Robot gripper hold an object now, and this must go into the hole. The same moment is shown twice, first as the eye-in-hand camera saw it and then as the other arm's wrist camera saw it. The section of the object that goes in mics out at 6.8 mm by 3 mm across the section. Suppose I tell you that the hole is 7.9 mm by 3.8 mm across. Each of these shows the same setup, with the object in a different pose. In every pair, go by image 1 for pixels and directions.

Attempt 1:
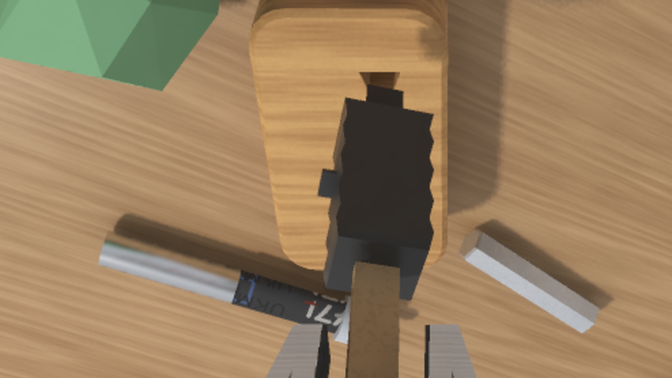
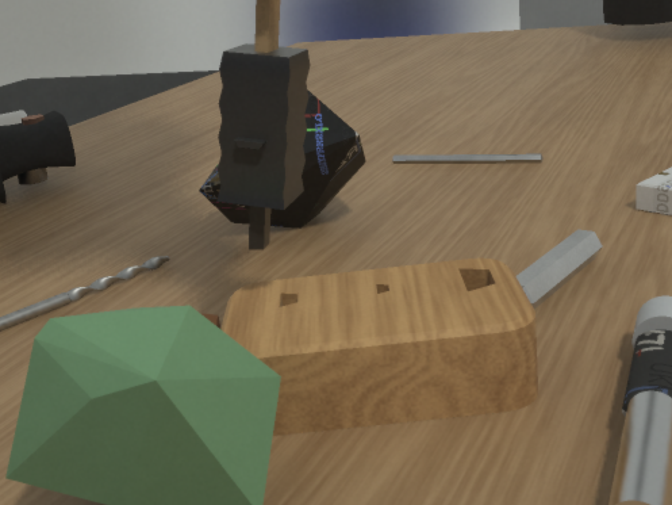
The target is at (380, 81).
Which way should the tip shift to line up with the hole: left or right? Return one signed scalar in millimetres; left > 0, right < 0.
1

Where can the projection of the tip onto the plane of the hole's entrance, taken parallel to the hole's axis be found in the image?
(386, 59)

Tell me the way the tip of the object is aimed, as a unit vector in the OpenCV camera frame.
[-0.02, -0.83, 0.56]

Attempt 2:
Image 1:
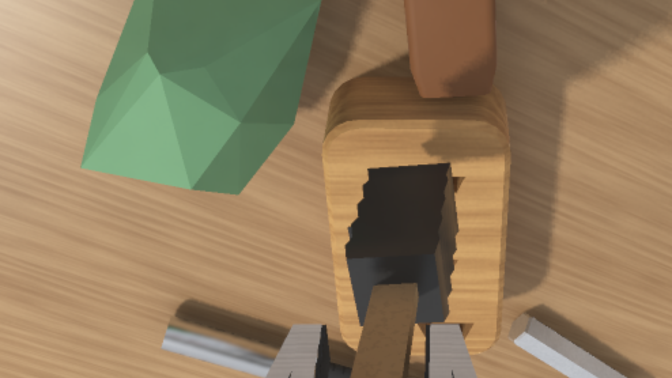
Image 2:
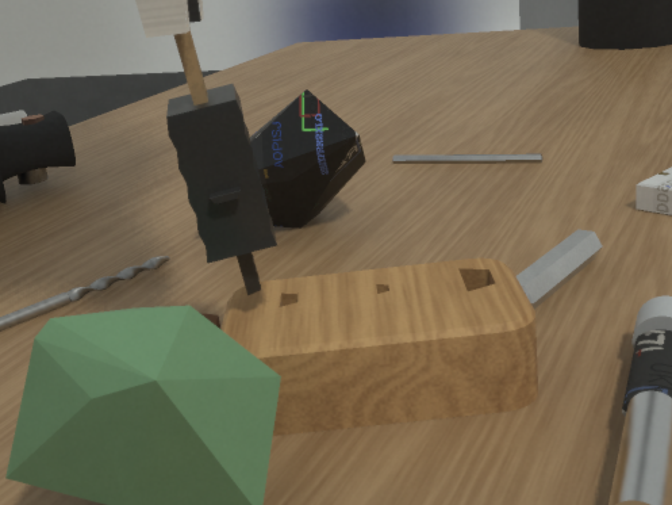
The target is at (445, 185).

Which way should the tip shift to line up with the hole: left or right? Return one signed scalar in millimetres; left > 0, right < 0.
-5

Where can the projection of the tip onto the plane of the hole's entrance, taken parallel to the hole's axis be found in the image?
(420, 157)

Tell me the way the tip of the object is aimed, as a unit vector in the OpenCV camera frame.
[0.06, -0.62, 0.79]

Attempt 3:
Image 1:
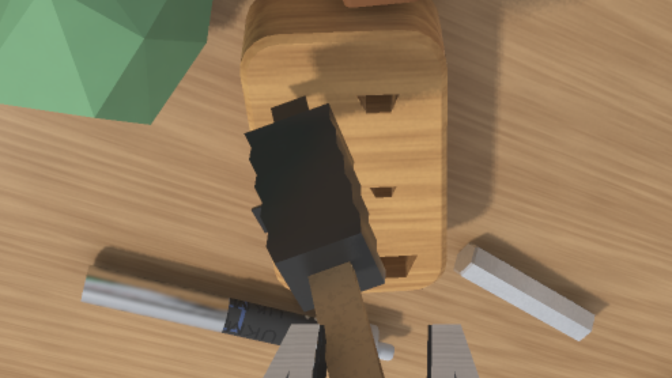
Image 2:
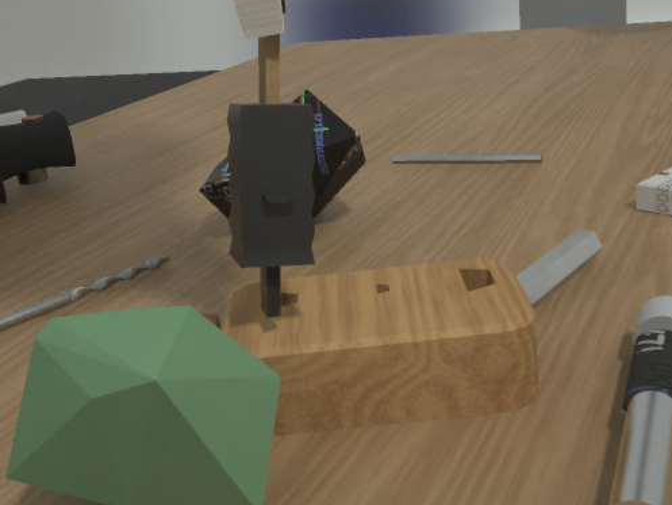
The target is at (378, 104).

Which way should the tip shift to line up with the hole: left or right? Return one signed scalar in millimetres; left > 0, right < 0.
-16

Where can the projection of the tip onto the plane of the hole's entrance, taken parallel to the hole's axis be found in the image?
(291, 95)

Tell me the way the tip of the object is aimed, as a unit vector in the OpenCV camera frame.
[-0.26, -0.79, 0.56]

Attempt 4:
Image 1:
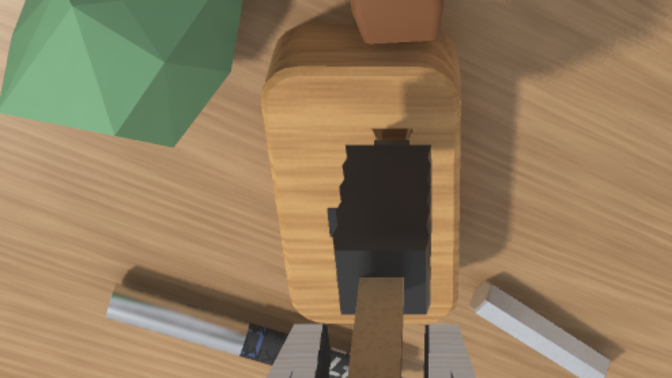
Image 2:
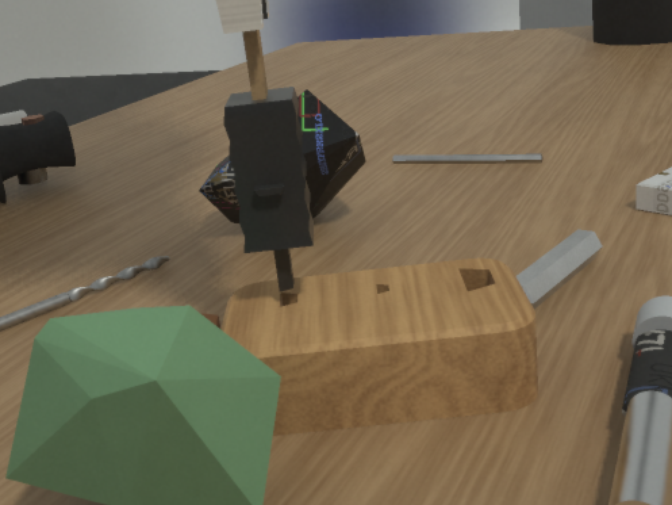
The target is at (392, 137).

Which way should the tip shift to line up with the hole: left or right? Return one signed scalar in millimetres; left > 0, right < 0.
0

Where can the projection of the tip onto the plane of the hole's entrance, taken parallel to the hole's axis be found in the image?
(392, 137)

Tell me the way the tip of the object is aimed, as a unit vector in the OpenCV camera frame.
[-0.01, -0.69, 0.72]
